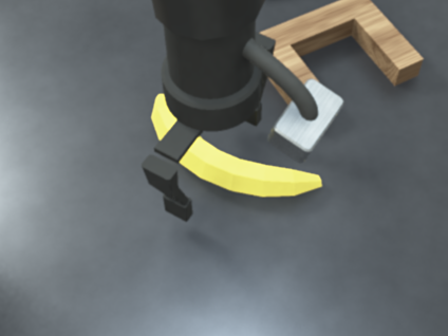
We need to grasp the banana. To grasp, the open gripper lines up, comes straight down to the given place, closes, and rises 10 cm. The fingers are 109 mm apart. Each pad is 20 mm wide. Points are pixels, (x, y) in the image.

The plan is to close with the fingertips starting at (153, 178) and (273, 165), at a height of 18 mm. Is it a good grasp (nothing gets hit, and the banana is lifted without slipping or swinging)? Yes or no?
No
